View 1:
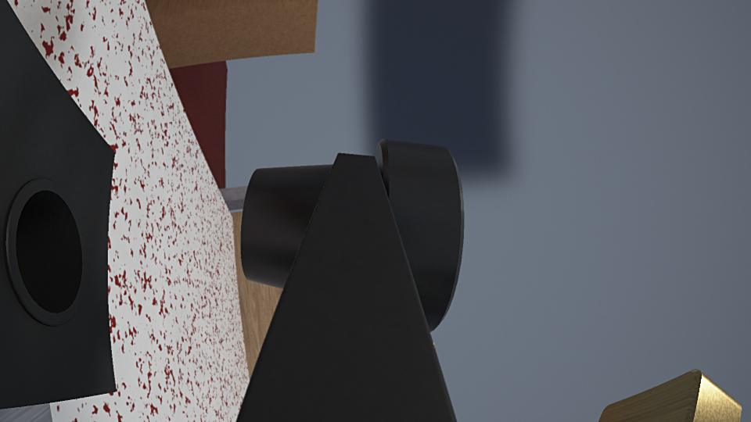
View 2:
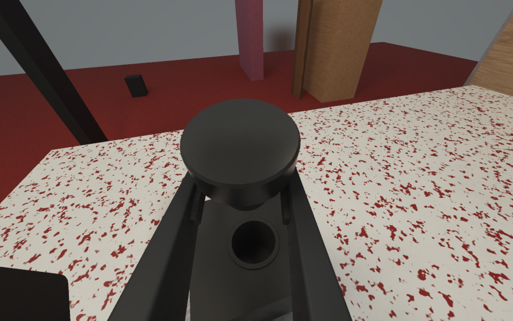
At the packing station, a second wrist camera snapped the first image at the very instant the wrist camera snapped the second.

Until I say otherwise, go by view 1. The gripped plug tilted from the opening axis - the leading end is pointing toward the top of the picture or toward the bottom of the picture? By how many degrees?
12° up

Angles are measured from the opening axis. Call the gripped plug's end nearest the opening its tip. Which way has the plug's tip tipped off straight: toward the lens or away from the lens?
Away from the lens, by 7°.

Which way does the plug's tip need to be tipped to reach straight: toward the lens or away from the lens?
Toward the lens, by 7°.
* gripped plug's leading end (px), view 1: [254, 224]
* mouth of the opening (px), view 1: [52, 251]
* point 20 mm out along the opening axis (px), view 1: [112, 244]
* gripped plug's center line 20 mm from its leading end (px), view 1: [339, 232]
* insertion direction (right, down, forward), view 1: [-0.97, 0.11, -0.23]
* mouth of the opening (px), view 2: [253, 240]
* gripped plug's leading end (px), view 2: [246, 187]
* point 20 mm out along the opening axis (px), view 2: [252, 225]
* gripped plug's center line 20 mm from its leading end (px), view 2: [244, 167]
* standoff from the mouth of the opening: 5.8 cm
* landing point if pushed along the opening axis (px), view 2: [251, 240]
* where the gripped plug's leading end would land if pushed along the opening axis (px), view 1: [50, 248]

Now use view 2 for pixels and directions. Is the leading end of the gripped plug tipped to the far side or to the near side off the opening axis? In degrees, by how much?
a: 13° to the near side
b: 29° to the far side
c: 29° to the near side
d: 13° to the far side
d

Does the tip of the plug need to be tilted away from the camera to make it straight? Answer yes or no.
no
